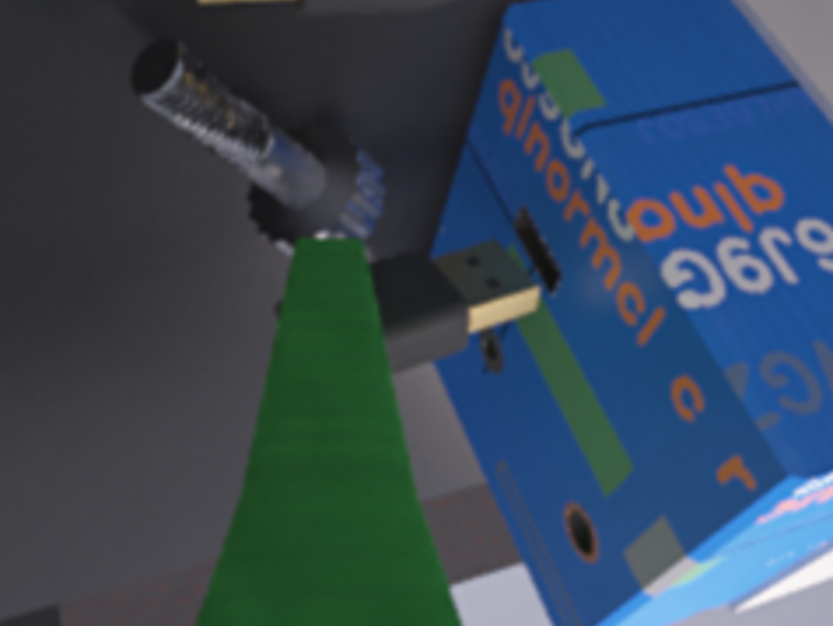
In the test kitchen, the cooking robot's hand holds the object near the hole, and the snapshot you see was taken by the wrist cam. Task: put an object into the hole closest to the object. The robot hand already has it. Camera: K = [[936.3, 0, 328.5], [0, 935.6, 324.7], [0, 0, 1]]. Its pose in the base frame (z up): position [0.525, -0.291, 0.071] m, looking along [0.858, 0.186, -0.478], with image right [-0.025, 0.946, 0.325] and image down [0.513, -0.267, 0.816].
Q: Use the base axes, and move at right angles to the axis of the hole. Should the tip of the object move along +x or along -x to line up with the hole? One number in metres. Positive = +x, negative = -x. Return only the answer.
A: -0.0012
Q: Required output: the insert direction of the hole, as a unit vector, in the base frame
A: [0.07, 1.00, 0.00]
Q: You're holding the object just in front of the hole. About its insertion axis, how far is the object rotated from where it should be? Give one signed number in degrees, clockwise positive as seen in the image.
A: -15.5°
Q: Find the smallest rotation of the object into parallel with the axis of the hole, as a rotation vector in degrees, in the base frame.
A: [5, 0, 0]
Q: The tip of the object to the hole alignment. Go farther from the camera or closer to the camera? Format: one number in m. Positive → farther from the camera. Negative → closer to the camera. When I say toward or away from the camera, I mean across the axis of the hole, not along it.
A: 0.0000
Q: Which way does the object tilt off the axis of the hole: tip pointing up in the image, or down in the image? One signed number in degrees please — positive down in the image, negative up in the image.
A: -3.9
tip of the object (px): (515, 273)
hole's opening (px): (537, 250)
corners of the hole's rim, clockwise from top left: (523, 205), (562, 274), (551, 295), (514, 227)
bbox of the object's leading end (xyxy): [492, 237, 541, 310]
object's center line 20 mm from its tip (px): (391, 313)
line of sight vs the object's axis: 61.6°
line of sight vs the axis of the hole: 62.6°
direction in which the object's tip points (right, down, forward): [0.91, -0.29, 0.29]
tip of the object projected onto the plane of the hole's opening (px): (541, 267)
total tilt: 4.7°
